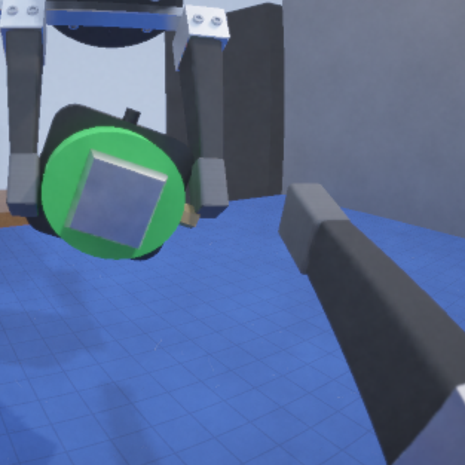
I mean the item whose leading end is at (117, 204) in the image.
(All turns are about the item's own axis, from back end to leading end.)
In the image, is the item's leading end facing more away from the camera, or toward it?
Toward

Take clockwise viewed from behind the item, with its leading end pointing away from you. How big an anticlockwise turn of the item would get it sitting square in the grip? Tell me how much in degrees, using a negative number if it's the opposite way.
-17.6

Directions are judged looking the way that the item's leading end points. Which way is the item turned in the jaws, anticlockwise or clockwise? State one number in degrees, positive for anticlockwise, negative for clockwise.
17.6
